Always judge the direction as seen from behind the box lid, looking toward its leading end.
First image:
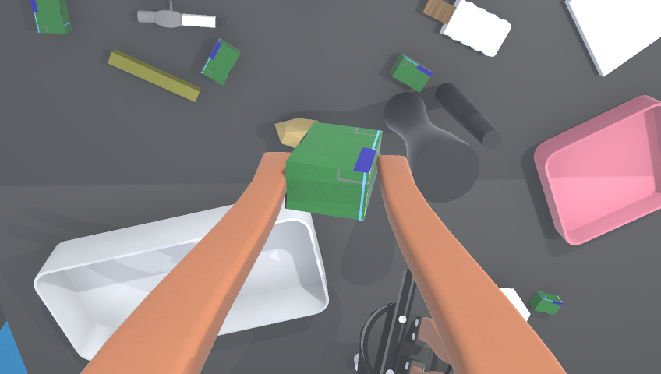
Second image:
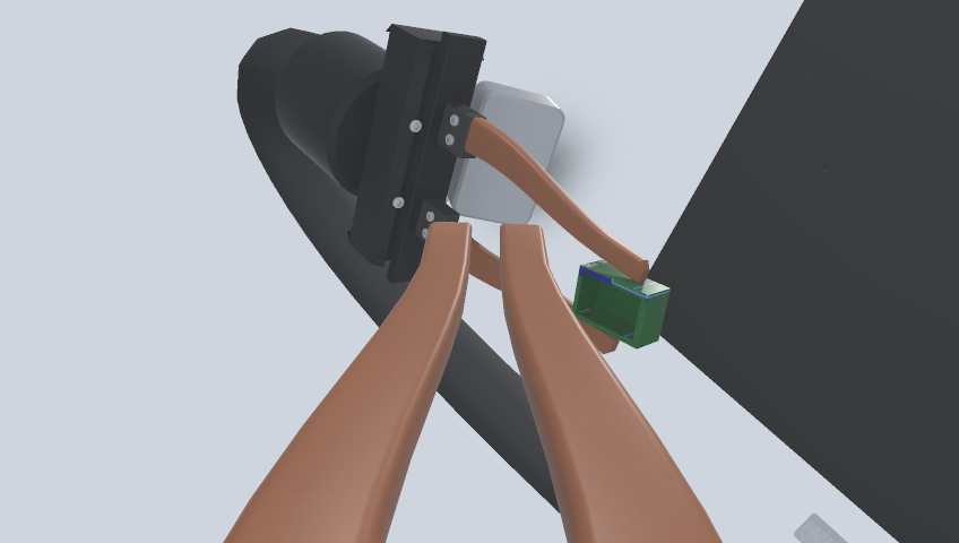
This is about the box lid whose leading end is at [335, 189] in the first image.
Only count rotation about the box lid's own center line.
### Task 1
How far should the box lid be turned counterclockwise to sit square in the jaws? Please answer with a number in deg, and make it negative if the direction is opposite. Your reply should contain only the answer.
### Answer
10
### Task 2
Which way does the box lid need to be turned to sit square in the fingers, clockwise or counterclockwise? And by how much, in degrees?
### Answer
counterclockwise, 10 degrees
